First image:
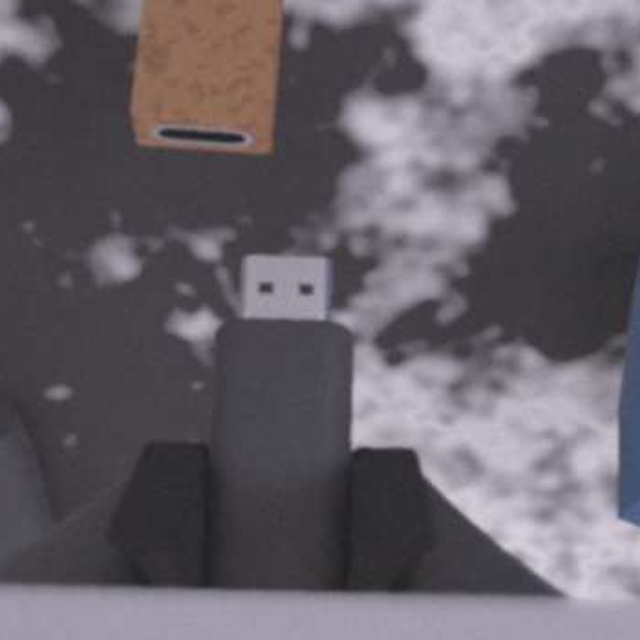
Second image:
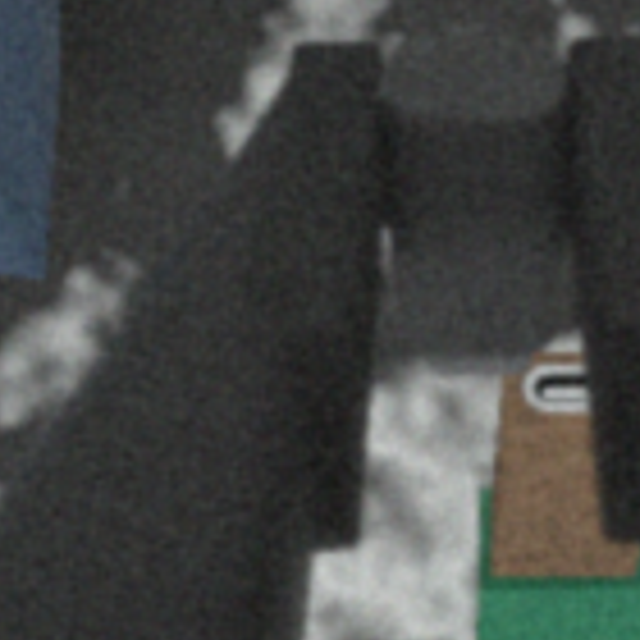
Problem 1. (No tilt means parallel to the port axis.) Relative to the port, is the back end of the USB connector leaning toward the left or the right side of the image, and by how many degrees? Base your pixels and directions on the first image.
Toward the right side, 2 degrees

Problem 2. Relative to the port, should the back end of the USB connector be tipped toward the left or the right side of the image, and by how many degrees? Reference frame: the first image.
Toward the left side, 2 degrees

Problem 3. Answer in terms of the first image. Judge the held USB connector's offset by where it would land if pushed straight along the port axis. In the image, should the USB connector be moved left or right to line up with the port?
Left

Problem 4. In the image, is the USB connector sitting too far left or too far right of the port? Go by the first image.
Right

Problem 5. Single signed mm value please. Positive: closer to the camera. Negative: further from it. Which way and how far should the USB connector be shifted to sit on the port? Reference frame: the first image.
-6.5

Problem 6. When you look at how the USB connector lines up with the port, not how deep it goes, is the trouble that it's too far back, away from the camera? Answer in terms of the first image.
No
